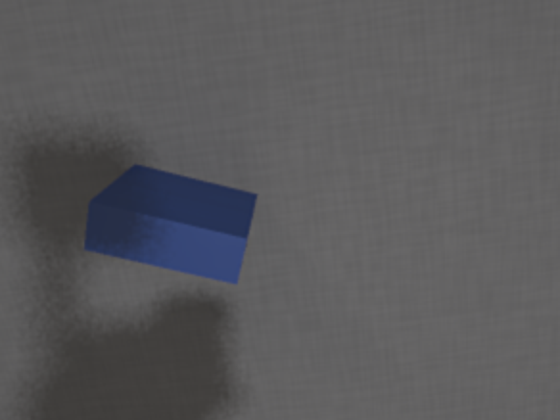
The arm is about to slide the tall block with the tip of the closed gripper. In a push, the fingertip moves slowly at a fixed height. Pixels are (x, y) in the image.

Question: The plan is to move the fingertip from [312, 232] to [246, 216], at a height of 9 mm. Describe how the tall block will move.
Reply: It slides along with almost no turn.
